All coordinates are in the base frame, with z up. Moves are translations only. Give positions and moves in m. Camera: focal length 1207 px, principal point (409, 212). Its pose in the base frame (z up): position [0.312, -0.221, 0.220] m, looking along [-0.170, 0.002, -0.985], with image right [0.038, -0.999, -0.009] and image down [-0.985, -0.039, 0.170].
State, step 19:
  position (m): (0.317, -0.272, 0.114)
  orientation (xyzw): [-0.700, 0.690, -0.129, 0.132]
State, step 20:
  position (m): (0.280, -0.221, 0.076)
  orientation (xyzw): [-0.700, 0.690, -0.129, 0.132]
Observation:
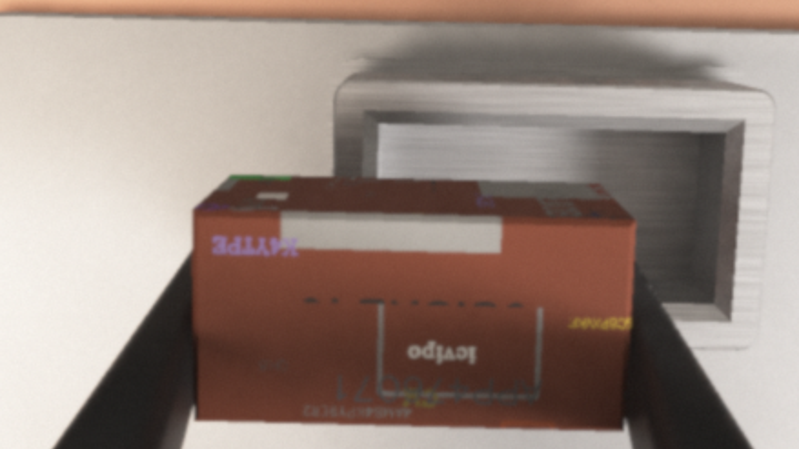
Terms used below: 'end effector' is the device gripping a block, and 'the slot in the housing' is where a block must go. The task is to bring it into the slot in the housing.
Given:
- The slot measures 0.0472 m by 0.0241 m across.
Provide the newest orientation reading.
[-0.700, 0.690, -0.129, 0.132]
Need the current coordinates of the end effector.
(0.280, -0.221, 0.076)
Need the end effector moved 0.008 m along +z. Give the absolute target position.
(0.280, -0.221, 0.084)
